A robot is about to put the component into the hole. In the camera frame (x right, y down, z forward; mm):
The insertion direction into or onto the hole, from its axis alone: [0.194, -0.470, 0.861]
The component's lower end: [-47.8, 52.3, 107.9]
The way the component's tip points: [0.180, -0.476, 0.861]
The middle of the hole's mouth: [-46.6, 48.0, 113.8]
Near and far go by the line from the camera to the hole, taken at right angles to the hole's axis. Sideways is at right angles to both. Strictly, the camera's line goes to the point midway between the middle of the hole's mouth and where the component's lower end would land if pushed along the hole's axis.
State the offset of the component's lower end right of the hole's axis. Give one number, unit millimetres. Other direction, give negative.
0.7
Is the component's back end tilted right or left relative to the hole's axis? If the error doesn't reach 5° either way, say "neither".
neither
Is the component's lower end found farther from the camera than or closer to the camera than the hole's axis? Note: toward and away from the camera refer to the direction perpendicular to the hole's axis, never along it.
farther
